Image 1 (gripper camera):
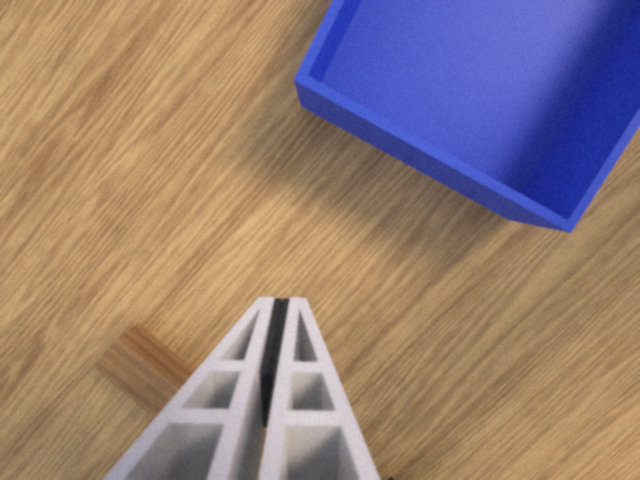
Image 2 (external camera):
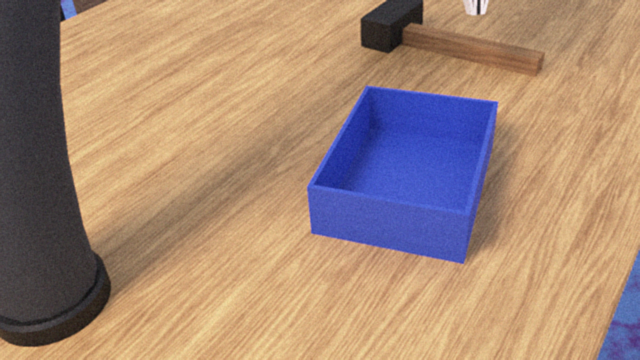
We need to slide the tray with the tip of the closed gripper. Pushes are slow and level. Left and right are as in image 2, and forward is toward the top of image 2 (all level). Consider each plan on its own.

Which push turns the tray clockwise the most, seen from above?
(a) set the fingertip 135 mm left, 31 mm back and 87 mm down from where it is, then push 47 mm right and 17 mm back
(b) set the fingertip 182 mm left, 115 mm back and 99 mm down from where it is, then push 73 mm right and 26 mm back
(a)

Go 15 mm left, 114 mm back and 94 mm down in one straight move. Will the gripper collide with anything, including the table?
Yes

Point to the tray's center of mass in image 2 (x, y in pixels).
[409, 171]

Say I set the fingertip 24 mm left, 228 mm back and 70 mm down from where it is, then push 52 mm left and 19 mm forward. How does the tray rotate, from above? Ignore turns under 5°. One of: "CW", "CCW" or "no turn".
CW

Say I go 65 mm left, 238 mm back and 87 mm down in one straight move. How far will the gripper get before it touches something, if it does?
About 240 mm

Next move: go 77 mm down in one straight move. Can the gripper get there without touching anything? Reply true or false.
true

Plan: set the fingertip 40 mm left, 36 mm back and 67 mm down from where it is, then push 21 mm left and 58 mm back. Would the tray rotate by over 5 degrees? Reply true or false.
false

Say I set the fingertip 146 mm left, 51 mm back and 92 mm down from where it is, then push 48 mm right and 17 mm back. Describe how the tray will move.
It slides, and turns clockwise by about 15° (seen from above).

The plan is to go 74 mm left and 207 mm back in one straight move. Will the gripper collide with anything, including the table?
No.

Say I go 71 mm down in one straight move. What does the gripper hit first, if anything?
Nothing
